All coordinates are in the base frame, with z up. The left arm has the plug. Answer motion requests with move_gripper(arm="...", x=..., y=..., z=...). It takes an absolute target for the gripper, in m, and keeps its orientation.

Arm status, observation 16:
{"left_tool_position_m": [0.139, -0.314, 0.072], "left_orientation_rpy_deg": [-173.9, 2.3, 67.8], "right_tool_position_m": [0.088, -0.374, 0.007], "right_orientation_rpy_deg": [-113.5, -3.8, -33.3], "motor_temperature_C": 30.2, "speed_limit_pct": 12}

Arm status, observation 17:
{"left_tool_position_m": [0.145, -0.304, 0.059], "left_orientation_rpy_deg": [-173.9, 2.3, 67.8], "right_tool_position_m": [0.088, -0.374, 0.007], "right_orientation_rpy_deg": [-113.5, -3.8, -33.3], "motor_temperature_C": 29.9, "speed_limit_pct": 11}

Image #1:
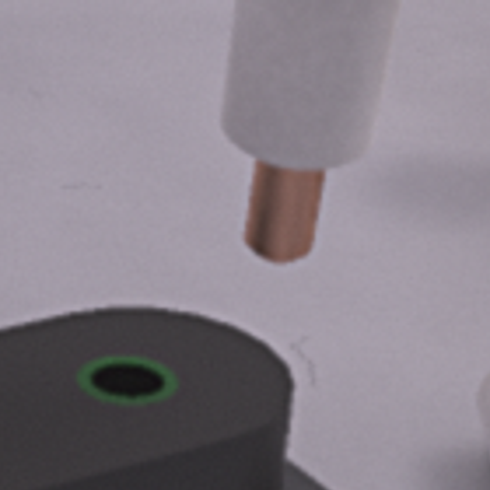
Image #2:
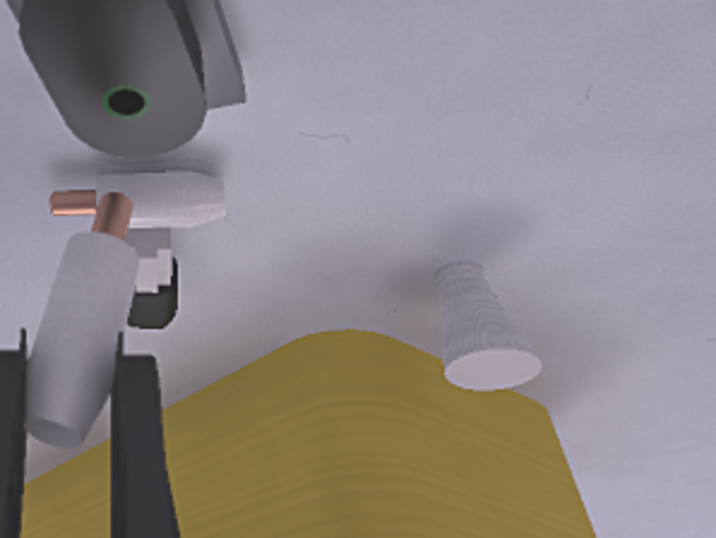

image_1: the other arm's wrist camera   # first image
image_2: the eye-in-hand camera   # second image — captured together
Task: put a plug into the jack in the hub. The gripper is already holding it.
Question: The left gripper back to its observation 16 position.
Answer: move_gripper(arm="left", x=0.139, y=-0.314, z=0.072)
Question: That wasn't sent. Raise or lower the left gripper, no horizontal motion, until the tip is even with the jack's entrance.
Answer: move_gripper(arm="left", x=0.145, y=-0.304, z=0.048)
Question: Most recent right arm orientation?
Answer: [-113.5, -3.8, -33.3]
